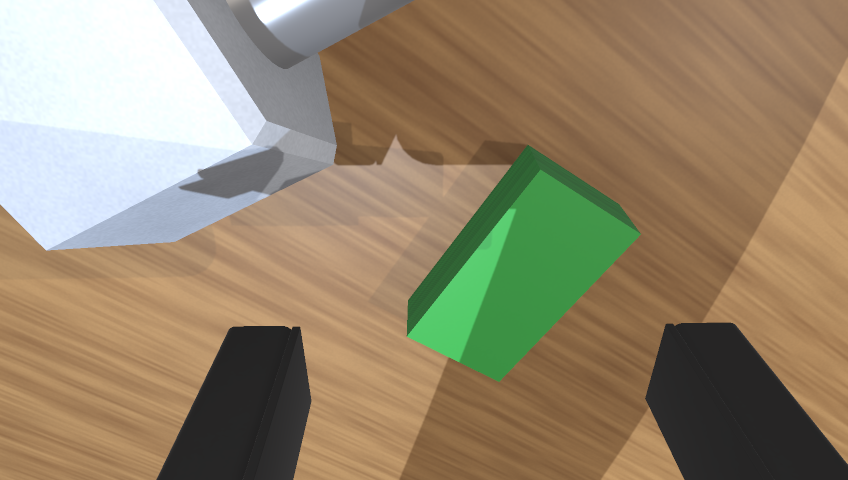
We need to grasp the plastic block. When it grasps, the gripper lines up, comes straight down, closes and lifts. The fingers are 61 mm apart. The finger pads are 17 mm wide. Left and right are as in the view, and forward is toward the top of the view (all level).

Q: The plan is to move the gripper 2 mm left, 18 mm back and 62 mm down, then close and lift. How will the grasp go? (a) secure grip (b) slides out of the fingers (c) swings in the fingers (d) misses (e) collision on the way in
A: e
